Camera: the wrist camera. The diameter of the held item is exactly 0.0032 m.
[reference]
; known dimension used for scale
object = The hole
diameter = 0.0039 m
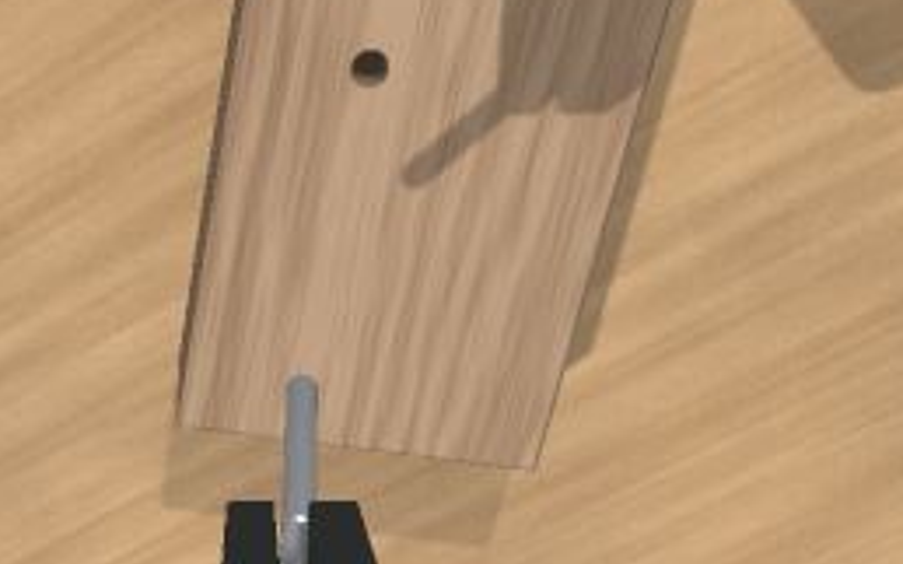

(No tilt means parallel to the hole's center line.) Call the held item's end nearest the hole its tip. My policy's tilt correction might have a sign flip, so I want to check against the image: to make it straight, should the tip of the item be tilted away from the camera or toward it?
The tip should be tilted away from the camera.
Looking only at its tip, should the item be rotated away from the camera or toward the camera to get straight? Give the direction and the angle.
Away from the camera, 2.6°
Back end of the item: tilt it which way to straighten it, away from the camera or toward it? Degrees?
Toward the camera, 2.6°
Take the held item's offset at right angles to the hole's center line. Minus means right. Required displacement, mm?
-12.4 mm
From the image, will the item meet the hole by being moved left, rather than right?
No
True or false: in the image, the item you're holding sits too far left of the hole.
True
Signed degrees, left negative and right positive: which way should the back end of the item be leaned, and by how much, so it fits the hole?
+4.1°
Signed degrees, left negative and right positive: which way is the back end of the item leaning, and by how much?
-4.1°
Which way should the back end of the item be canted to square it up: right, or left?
It should be canted right.
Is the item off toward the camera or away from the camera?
away from the camera
